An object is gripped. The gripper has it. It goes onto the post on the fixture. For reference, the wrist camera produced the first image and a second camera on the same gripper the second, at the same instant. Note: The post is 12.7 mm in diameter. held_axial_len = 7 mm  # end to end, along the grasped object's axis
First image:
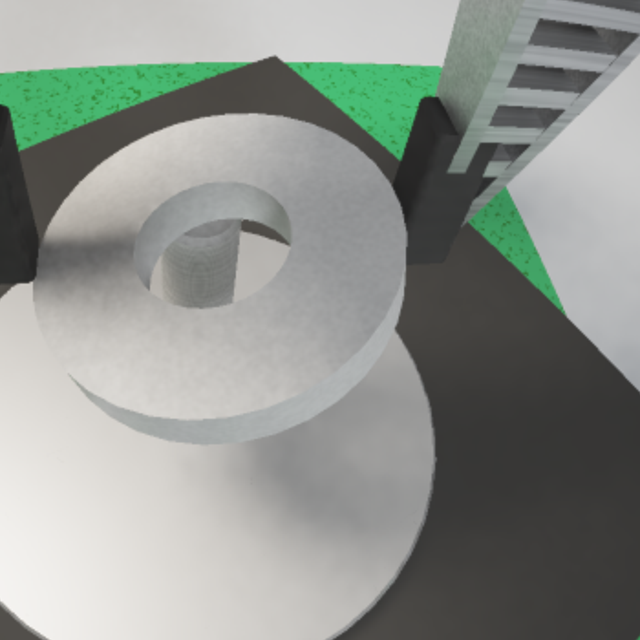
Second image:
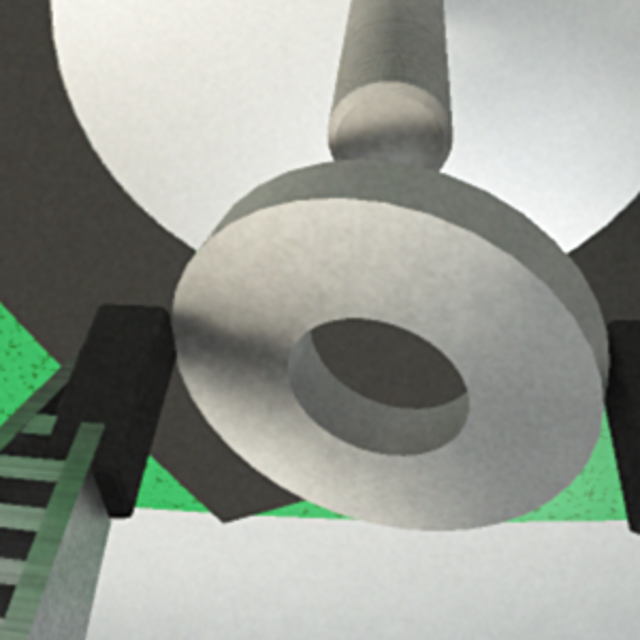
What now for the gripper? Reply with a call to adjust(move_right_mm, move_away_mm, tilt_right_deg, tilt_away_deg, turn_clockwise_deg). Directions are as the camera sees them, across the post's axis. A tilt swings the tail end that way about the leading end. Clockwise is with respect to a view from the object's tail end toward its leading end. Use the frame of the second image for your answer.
adjust(-1.3, -19.0, 14, 1, 0)

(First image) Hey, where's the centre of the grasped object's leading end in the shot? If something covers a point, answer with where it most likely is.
(222, 276)

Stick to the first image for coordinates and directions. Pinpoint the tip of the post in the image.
(200, 210)

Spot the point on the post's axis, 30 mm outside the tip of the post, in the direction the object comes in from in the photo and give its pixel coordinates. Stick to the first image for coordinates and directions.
(208, 43)

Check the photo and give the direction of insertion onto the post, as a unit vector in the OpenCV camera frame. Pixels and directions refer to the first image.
[-0.09, 0.61, 0.79]

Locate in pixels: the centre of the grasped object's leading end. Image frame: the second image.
(394, 345)

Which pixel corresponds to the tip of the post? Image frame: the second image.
(389, 143)

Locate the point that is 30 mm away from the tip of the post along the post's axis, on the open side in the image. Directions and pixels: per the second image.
(379, 353)

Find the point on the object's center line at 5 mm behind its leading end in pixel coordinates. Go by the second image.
(382, 377)

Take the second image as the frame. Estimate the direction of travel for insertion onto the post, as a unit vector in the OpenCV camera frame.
[0.01, -0.62, 0.78]

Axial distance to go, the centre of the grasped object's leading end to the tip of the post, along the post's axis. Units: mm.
9 mm

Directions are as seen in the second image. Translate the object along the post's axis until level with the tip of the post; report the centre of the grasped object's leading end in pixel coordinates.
(396, 291)

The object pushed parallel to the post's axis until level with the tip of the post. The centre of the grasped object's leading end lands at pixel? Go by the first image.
(219, 315)
